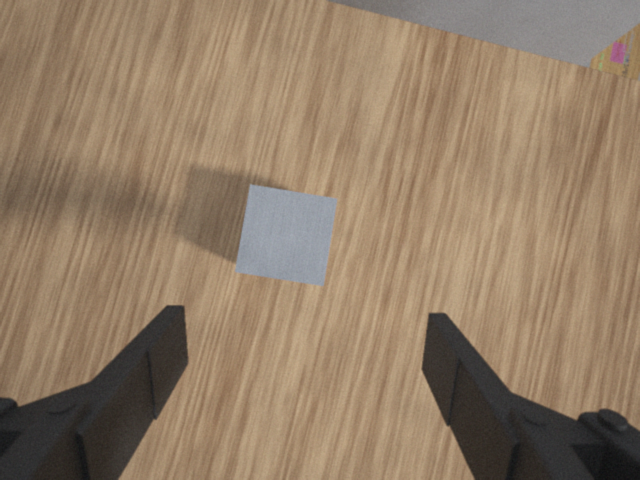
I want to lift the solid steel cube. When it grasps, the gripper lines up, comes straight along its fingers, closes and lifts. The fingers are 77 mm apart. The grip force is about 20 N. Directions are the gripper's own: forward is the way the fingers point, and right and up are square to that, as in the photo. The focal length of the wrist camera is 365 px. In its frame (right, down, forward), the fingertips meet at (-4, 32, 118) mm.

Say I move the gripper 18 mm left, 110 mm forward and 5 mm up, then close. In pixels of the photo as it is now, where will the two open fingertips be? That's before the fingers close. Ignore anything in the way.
(218, 230) and (345, 234)

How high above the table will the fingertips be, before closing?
30 mm

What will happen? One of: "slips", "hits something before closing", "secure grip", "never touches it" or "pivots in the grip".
secure grip

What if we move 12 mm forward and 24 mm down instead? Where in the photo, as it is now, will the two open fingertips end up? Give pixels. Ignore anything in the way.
(202, 374) and (407, 379)
